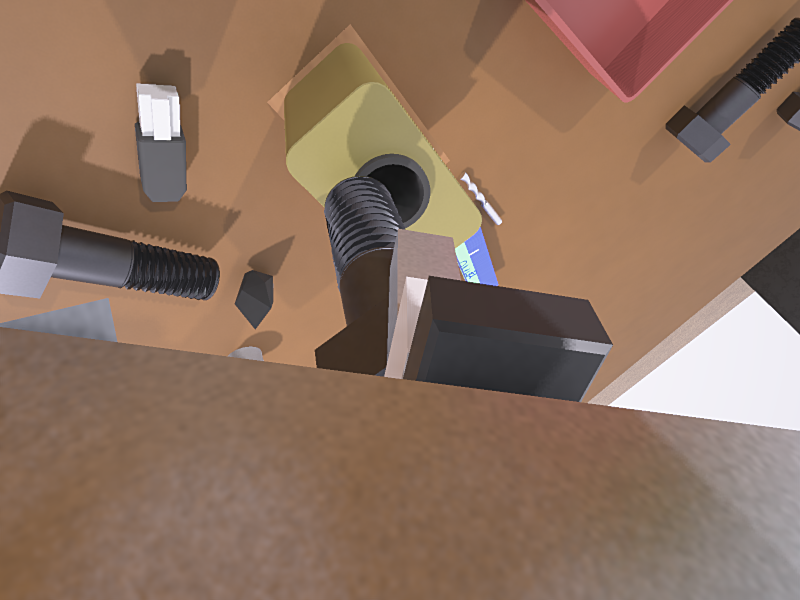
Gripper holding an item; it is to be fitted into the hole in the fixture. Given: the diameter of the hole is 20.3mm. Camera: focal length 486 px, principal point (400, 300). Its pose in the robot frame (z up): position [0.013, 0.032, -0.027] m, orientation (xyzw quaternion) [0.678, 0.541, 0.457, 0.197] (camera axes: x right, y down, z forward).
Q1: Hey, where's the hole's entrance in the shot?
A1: (391, 196)

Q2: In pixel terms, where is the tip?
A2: (358, 206)

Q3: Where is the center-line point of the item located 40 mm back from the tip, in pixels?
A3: (384, 293)

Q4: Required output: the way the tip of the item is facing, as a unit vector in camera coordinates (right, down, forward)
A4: [-0.21, -0.63, 0.75]

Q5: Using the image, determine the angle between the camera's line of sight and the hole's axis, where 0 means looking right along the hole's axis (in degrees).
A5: 27.1°

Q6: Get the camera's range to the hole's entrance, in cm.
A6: 15.0 cm

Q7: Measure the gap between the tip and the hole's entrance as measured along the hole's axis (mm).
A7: 8 mm

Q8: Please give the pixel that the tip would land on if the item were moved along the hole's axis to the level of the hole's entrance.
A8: (354, 195)

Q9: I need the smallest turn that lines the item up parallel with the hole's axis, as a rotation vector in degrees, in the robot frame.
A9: [1, -3, 0]

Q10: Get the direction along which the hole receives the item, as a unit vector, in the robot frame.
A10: [0.32, 0.20, -0.93]

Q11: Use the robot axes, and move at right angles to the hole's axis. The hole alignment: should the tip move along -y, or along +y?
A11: +y

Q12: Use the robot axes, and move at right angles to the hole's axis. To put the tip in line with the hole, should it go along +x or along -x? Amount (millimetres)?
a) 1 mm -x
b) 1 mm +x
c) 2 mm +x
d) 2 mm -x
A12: c

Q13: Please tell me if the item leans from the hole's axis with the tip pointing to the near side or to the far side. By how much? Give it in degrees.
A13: near side, 3.0°

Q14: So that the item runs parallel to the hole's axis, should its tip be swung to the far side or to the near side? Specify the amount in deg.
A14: far side, 3.0°

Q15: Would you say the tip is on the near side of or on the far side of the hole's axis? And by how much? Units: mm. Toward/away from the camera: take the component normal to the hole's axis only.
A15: near side, 5 mm

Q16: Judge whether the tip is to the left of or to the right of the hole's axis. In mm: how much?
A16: left, 10 mm

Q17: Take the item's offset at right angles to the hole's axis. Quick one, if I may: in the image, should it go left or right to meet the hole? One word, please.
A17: right

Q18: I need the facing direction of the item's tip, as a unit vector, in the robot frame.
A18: [0.27, 0.19, -0.94]
